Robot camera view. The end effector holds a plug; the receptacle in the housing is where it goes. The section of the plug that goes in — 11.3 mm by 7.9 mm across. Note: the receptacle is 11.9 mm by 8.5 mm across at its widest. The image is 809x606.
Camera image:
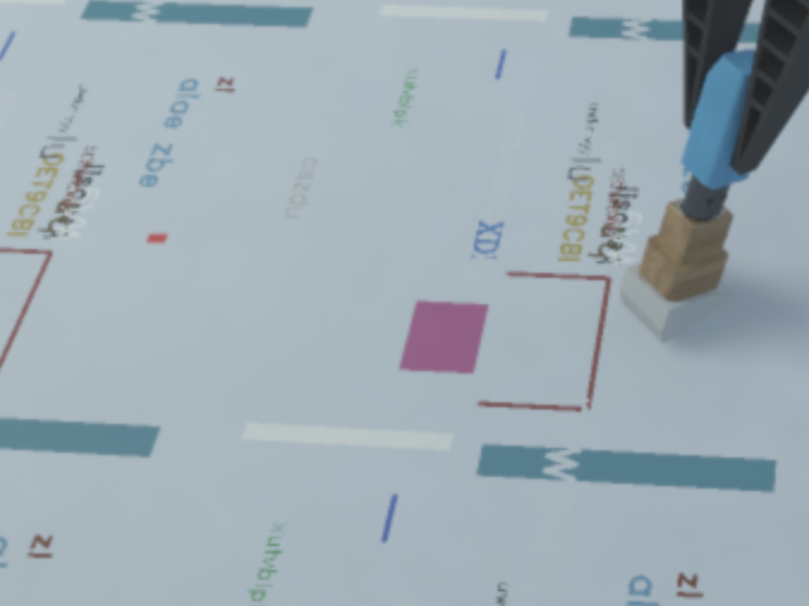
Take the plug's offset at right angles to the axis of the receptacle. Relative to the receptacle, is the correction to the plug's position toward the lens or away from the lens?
Away from the lens
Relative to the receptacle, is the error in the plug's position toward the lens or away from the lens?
Toward the lens
